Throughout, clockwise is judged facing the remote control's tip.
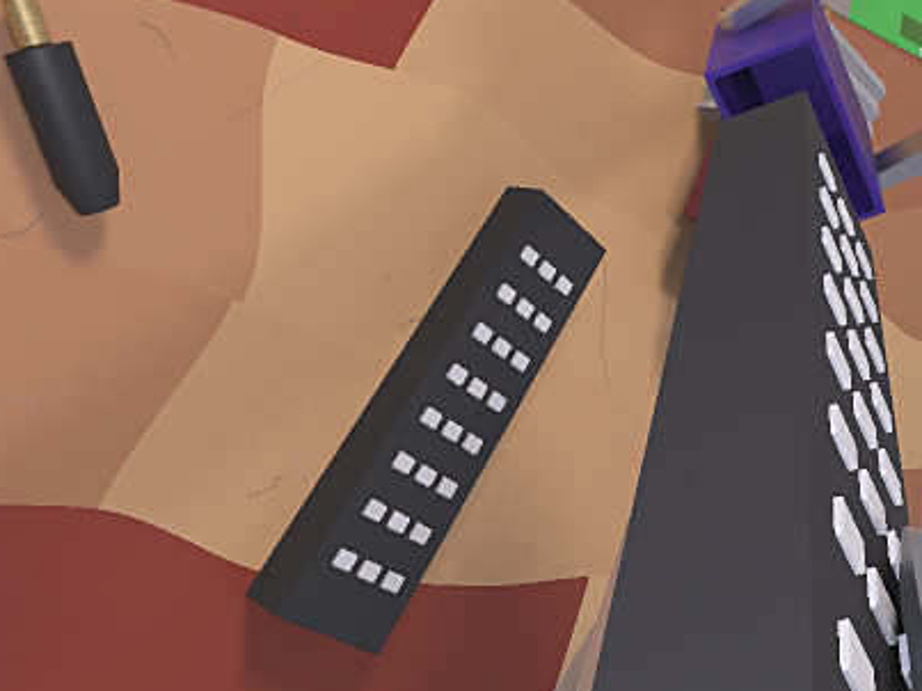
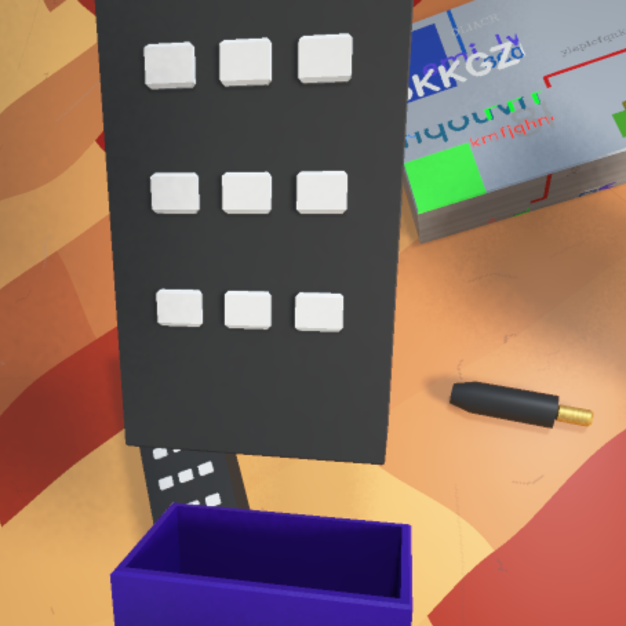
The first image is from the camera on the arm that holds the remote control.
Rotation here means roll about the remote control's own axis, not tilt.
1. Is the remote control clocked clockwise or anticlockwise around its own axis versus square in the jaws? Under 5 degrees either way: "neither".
clockwise

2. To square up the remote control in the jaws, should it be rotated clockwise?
no
